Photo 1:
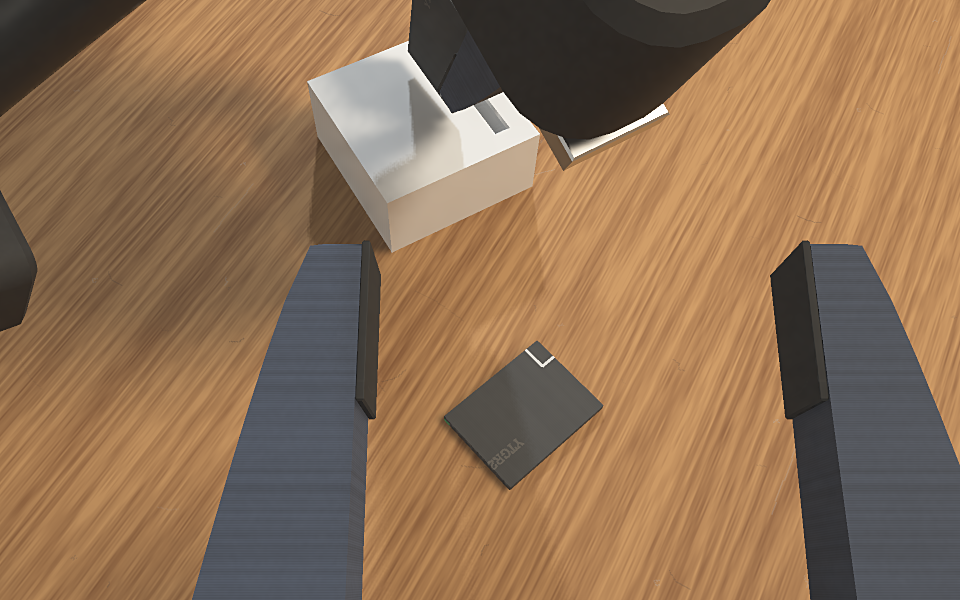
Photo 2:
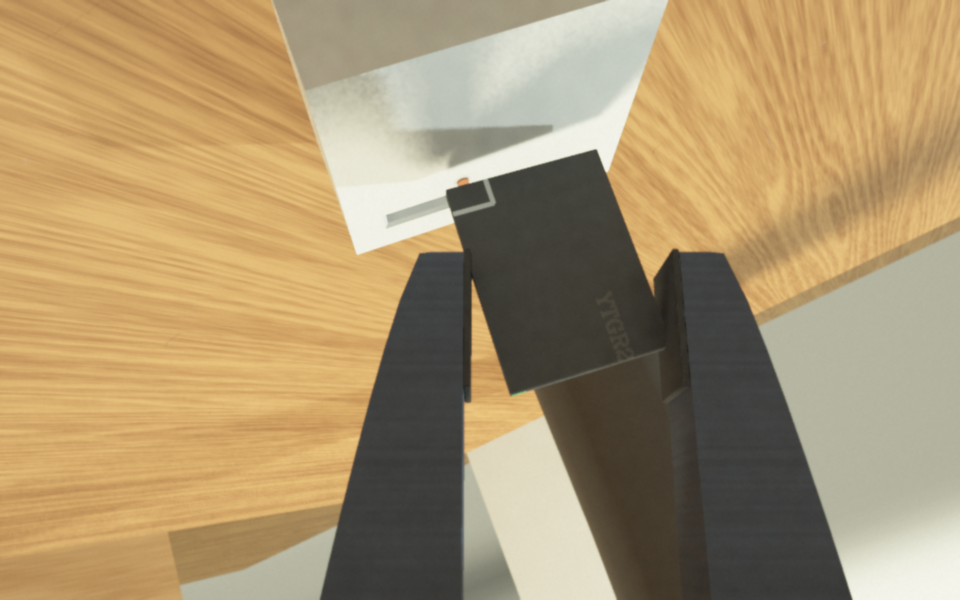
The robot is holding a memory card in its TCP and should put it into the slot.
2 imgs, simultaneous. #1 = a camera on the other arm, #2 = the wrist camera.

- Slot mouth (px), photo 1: (476,97)
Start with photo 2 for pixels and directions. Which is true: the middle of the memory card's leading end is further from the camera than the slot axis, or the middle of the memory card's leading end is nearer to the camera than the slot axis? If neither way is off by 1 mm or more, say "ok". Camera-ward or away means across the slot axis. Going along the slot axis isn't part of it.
Nearer
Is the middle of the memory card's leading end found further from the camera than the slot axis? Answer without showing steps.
No
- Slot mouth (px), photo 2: (462,196)
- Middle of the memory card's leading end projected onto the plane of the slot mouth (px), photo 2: (512,152)
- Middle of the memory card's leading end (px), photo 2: (521,171)
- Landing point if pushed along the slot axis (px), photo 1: (433,90)
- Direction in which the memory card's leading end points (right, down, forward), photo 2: [-0.30, -0.92, 0.25]
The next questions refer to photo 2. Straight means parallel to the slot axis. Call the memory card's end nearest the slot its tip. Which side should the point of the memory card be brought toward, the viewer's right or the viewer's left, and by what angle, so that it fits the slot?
The viewer's left, 4°
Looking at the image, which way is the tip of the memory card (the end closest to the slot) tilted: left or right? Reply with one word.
right
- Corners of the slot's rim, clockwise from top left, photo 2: (386,216), (536,167), (534,178), (388,226)
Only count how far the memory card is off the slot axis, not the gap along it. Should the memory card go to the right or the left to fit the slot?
It should go to the left.
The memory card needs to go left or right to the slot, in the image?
Left
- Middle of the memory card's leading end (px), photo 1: (432,81)
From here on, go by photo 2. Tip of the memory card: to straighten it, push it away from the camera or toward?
Away
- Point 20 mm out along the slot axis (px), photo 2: (507,305)
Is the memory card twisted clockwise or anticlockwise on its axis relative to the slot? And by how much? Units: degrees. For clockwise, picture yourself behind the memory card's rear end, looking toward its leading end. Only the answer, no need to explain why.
Anticlockwise, 1 degree
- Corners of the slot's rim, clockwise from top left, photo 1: (447,69), (458,64), (506,127), (495,132)
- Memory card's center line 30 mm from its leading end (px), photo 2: (587,357)
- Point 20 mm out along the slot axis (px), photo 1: (479,43)
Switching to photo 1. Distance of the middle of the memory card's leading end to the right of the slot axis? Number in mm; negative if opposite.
-11.9
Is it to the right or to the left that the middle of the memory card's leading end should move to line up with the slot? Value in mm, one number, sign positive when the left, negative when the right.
-11.9
